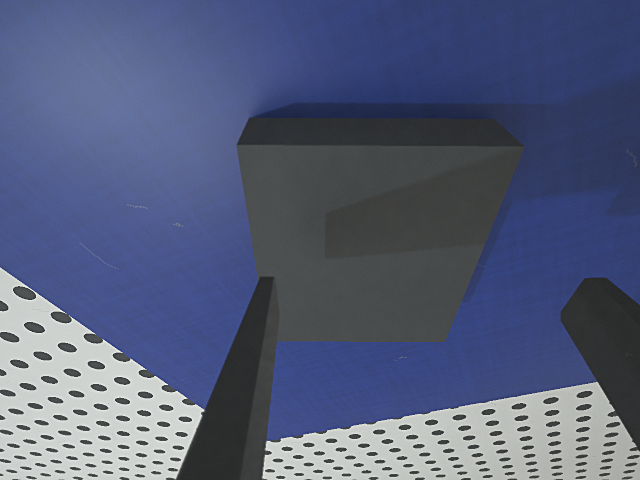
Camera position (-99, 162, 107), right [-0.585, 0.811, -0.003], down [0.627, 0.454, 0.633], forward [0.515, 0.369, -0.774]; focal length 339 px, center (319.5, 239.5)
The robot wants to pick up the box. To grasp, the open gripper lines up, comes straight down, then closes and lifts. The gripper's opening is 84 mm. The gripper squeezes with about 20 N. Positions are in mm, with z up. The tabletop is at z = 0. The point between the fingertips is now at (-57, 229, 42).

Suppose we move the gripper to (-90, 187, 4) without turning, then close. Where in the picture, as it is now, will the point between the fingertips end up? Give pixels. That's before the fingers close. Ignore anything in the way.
(377, 65)

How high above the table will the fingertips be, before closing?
4 mm

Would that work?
No.

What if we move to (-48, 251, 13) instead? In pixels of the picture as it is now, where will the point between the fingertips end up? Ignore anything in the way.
(430, 273)

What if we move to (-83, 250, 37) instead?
(544, 263)

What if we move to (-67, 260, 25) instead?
(500, 279)
